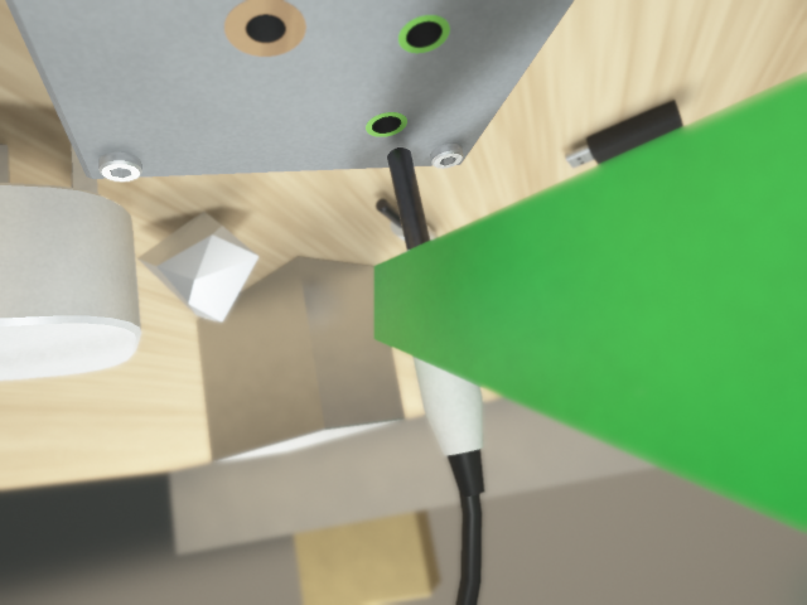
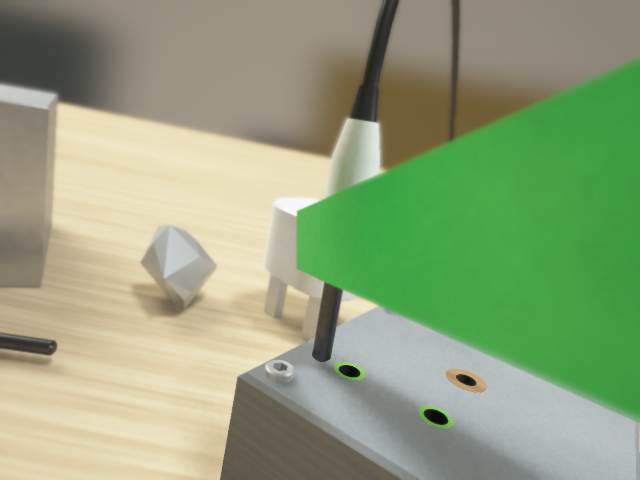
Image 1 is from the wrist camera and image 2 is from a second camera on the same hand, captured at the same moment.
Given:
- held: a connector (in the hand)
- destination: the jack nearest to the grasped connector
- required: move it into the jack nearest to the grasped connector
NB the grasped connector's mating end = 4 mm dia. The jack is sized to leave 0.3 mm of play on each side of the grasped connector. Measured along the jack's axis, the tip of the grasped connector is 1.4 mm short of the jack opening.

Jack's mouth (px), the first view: (386, 124)
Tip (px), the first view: (398, 151)
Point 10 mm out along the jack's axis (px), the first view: (399, 183)
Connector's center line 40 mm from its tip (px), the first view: (451, 395)
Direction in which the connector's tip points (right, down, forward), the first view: [-0.20, -0.96, 0.22]
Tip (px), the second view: (320, 358)
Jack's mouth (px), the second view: (349, 371)
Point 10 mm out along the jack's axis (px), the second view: (359, 327)
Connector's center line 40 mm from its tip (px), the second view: (355, 165)
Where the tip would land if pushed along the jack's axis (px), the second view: (319, 364)
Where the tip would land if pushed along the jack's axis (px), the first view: (396, 144)
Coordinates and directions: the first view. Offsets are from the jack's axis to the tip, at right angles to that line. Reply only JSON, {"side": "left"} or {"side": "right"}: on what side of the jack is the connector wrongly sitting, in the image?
{"side": "right"}
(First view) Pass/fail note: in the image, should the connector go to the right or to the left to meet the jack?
To the left
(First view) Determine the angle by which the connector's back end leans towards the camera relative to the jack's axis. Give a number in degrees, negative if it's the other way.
-2
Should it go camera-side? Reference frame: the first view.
Yes.
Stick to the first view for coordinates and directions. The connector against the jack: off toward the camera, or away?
away
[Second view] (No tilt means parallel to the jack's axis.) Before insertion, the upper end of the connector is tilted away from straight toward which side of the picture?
Left
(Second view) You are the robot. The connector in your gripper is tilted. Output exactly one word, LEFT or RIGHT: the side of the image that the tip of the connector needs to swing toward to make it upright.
LEFT
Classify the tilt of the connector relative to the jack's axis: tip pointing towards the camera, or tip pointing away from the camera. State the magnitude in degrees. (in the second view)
0°
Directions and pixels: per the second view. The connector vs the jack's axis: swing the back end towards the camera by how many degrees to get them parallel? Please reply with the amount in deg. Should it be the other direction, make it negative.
0
